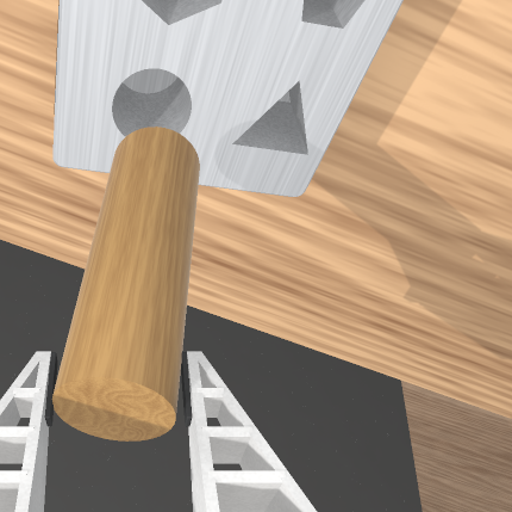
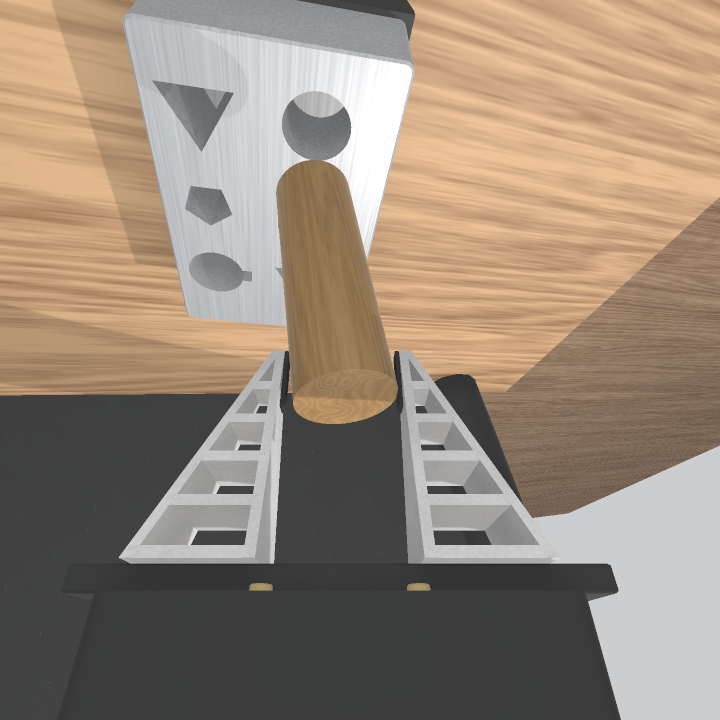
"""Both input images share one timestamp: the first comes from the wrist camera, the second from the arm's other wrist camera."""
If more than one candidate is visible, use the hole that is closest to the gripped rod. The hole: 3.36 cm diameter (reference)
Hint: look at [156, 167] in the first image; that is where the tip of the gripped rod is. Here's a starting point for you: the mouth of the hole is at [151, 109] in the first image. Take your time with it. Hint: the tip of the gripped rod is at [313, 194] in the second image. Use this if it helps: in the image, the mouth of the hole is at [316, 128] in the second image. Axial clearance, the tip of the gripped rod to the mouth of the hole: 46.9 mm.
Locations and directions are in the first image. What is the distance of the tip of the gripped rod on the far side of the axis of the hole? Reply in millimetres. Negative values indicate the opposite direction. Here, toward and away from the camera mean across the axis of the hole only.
-4.4
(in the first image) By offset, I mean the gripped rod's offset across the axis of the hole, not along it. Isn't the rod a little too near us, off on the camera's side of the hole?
Yes
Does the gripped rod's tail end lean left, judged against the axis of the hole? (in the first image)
Yes
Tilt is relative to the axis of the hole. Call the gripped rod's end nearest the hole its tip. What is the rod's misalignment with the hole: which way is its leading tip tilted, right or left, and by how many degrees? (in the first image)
Right, 8 degrees
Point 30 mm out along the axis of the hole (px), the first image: [154, 151]
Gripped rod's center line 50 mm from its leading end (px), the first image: [139, 265]
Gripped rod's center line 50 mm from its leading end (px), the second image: [326, 275]
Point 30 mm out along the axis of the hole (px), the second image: [314, 163]
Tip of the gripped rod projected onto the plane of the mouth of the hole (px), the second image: [317, 137]
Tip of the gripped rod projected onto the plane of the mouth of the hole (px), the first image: [152, 99]
